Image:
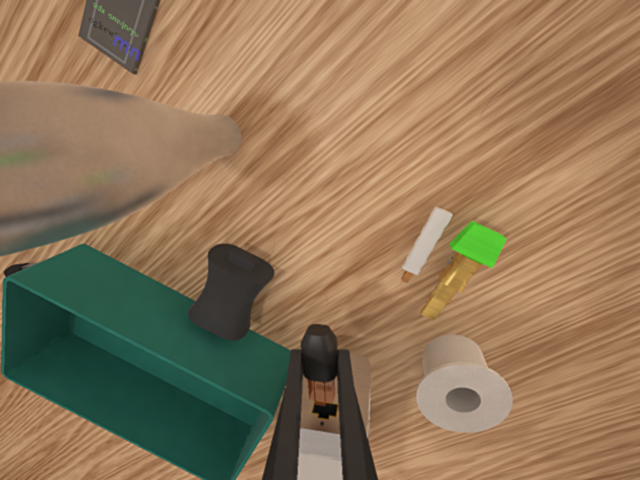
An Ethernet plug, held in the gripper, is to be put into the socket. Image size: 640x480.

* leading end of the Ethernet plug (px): [322, 396]
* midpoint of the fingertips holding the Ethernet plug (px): [320, 358]
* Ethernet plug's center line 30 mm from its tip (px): [319, 344]
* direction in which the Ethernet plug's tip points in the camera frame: [0.05, 0.94, 0.33]
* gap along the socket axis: 10.4 mm
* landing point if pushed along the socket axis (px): [322, 412]
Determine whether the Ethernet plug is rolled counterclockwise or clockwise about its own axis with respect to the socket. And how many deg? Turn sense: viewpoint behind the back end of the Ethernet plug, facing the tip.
clockwise, 2 degrees
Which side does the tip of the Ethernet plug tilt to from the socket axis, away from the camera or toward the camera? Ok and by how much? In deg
toward, 3 degrees
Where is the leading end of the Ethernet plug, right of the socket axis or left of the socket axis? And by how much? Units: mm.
left, 1.2 mm
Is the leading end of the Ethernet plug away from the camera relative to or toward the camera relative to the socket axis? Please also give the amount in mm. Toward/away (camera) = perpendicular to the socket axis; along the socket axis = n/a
toward, 1.9 mm
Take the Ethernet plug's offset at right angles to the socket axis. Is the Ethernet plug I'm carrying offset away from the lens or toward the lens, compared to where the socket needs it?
It's offset toward the lens.
